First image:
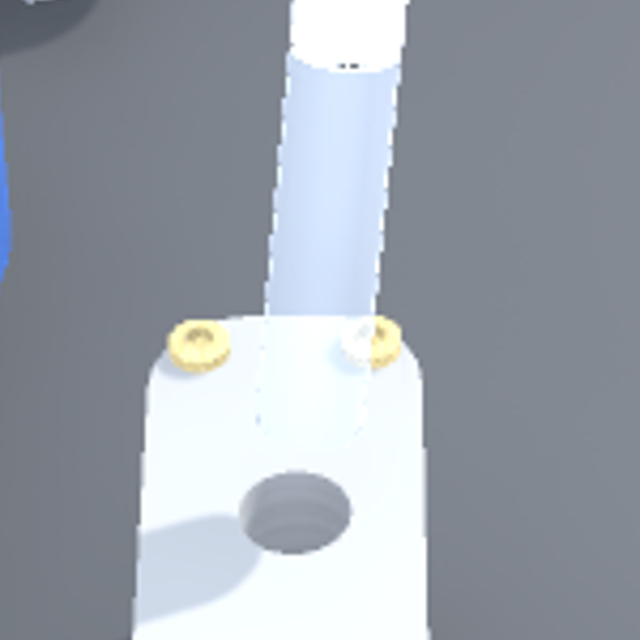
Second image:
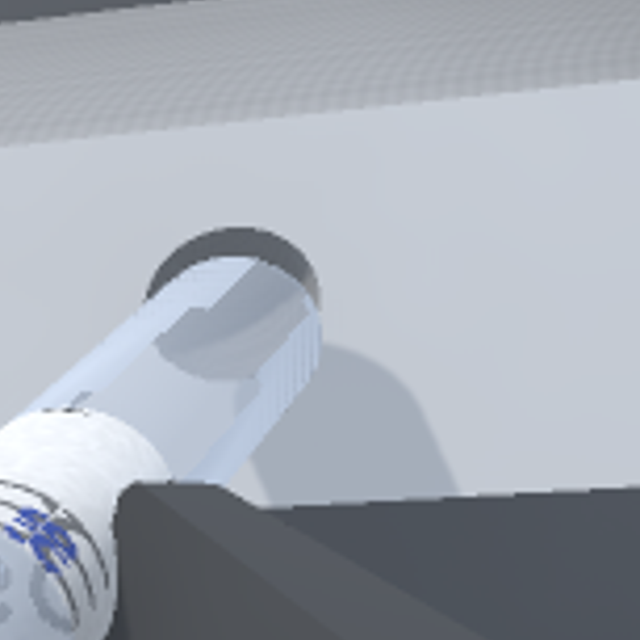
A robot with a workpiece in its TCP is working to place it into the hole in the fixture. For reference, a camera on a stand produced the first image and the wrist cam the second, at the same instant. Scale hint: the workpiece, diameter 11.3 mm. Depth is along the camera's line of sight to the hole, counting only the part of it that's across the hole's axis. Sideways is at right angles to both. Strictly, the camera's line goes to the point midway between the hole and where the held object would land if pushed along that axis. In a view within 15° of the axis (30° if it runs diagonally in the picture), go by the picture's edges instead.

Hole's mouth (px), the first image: (295, 512)
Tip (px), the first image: (308, 427)
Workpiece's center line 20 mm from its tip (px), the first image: (325, 250)
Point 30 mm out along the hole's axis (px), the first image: (286, 299)
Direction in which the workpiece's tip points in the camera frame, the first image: [-0.10, 0.96, 0.26]
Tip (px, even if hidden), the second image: (236, 334)
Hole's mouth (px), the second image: (231, 305)
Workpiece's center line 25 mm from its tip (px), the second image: (146, 427)
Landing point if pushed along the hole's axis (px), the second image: (218, 284)
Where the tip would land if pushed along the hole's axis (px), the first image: (311, 506)
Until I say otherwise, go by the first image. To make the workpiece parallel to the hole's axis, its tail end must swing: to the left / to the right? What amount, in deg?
Left, 7°
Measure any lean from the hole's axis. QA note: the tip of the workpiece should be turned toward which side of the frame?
Right
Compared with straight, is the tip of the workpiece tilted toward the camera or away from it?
The tip is tilted 17° toward the camera.
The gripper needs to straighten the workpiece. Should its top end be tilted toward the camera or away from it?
toward
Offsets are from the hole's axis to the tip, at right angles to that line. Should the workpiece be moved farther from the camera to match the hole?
No
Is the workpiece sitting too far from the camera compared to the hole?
Yes
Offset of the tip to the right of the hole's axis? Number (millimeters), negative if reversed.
1.7
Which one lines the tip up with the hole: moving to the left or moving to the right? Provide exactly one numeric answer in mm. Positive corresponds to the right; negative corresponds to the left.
-1.7
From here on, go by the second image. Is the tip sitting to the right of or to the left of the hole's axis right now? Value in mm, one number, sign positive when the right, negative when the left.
-0.3
